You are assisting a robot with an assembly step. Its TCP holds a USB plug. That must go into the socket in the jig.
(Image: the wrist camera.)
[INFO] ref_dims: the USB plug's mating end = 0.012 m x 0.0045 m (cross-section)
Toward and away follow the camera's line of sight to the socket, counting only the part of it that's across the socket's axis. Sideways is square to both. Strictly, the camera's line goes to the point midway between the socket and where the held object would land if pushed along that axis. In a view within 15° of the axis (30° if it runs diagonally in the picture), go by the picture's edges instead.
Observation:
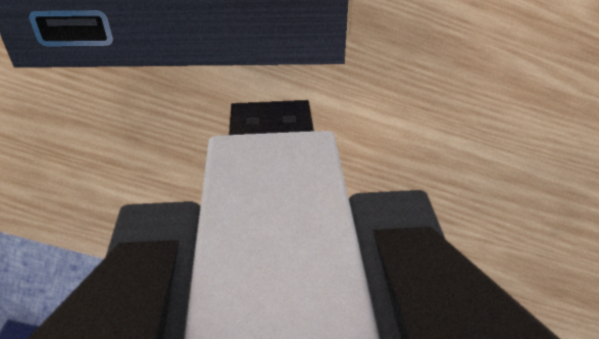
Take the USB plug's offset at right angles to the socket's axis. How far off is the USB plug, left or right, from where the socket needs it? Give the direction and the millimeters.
35 mm right

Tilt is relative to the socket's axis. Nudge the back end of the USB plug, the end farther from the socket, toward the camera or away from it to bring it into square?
Away from it

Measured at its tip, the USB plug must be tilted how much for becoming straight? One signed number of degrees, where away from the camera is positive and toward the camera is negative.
-7°

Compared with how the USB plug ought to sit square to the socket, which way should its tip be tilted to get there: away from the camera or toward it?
Toward it
